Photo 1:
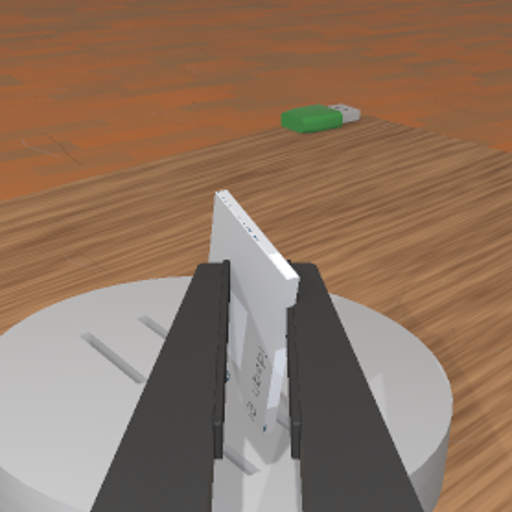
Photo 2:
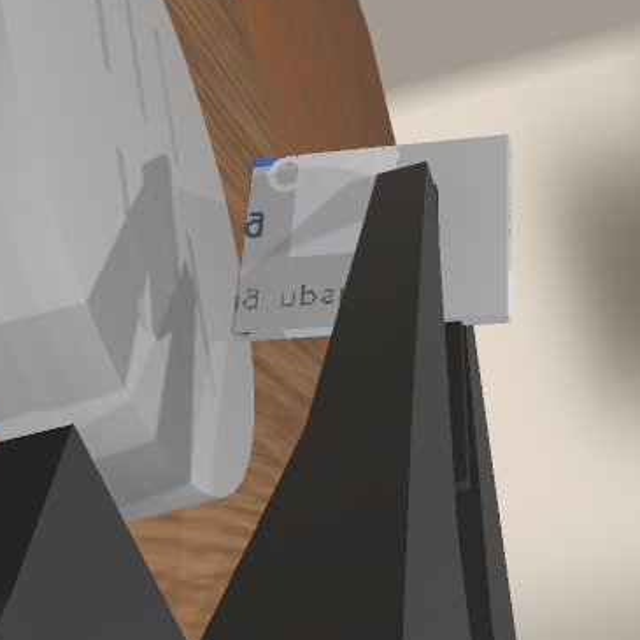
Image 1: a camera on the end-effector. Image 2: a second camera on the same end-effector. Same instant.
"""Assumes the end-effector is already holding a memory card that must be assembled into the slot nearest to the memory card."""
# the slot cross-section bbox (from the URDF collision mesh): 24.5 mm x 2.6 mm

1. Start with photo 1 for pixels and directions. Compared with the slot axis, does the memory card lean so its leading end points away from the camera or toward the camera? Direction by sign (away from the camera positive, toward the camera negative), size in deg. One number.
13

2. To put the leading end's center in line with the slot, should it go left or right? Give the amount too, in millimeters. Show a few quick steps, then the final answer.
Leading end at x=235, y=385, slot at x=213, y=439
Gap along the axis ≈ 13.1 mm
Pushed straight in, it lands at x=234, y=450
Its miss has a component of 20.8 px right
Scale that way ≈ 5.66 px/mm
Offset = 20.8 / 5.66 = 3.7 mm
So: Left, 3.7 mm

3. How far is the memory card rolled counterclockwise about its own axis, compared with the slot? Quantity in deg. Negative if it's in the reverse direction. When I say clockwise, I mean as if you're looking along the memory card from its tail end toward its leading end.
-9

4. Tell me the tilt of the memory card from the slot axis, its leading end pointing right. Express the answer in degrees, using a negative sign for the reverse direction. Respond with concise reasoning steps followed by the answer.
Leading end at x=235, y=385
30 mm back along its center line: x=254, y=242
If it were straight, that would be at x=240, y=220
The difference has a component of 13.7 px right
At about 6.46 px/mm, that's 13.7 / 6.46 = 2.1 mm
Its tail end leans asin(2.1 / 30) = 4° that way, so its leading end points left
So: -4

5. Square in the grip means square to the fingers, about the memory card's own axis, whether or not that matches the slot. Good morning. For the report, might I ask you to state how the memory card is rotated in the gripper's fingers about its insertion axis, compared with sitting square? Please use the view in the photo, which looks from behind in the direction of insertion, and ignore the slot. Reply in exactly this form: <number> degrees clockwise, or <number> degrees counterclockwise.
27 degrees counterclockwise

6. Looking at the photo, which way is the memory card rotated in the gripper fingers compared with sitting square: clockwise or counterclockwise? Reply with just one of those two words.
counterclockwise

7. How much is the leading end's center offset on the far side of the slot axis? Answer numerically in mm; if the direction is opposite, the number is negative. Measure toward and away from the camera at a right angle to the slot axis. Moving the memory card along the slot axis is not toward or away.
-3.1
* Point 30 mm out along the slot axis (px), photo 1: x=215, y=287
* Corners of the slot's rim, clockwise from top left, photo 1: x=170, y=411, x=181, y=407, x=260, y=470, x=248, y=476
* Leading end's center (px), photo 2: x=245, y=247
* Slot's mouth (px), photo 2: x=131, y=237
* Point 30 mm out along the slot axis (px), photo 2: x=372, y=172
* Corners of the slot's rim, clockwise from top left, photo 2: x=115, y=144, x=122, y=154, x=148, y=334, x=140, y=327
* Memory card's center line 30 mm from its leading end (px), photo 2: x=493, y=226
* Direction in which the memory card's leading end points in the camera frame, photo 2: [-0.98, 0.08, 0.20]
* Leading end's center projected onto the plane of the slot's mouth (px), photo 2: x=139, y=275

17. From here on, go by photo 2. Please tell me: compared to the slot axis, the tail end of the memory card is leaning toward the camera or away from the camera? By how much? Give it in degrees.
Toward, 9°

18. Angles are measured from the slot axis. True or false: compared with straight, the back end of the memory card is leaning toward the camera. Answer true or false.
true
